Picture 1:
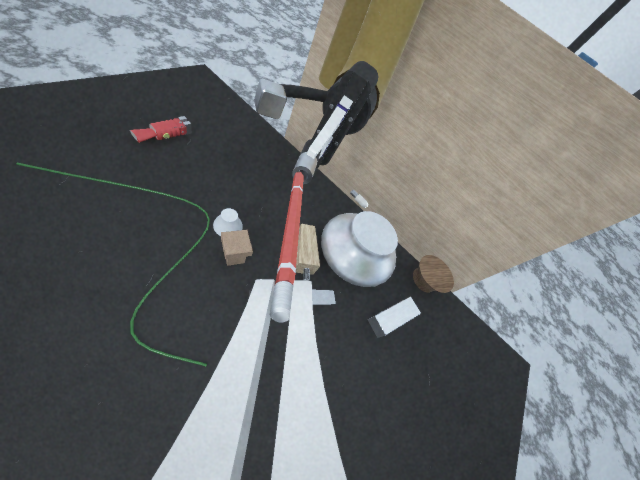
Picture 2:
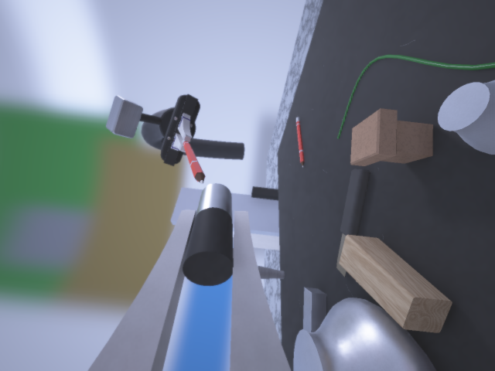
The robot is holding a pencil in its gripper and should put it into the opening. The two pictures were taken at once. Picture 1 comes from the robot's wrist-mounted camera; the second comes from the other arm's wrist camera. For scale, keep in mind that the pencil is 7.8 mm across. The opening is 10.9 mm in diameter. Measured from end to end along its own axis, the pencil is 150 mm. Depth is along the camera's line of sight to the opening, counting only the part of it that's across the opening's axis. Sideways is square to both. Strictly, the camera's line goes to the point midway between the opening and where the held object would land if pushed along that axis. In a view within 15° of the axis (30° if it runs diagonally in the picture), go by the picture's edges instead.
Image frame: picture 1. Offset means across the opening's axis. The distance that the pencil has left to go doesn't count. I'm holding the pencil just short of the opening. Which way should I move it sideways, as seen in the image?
Right.
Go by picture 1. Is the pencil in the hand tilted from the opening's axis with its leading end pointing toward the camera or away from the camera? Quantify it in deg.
away, 15 deg
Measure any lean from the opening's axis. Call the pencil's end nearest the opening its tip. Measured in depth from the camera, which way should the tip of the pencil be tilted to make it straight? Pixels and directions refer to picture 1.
Toward the camera
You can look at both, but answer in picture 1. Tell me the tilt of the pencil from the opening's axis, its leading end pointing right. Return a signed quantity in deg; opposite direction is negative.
-5
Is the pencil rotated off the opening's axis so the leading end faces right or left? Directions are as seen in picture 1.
left
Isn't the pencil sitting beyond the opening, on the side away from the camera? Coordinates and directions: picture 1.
No
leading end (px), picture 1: (299, 171)
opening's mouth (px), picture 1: (302, 175)
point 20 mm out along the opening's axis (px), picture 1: (297, 188)
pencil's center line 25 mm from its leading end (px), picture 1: (298, 182)
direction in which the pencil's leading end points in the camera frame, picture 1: [0.00, -0.58, 0.81]
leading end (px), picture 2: (202, 183)
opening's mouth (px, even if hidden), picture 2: (216, 196)
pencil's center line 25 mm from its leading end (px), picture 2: (197, 171)
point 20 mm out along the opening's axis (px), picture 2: (218, 182)
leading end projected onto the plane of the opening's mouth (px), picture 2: (200, 190)
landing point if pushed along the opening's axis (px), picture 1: (301, 165)
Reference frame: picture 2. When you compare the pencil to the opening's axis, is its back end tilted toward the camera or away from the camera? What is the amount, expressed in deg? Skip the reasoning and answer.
away, 7 deg
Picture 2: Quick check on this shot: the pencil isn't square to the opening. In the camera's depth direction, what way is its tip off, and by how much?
Toward the camera, 7°
